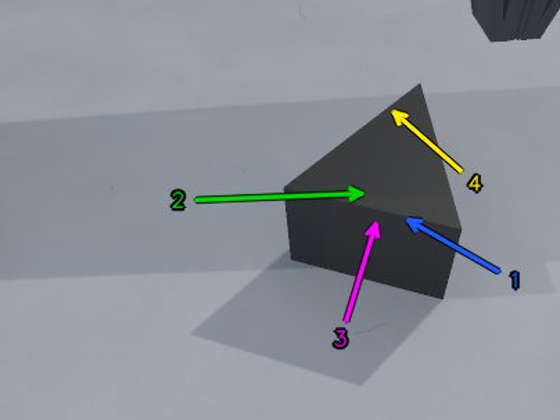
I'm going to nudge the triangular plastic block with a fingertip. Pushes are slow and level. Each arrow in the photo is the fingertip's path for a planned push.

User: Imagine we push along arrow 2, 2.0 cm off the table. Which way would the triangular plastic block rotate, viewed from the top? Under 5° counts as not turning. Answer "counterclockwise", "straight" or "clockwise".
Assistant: counterclockwise
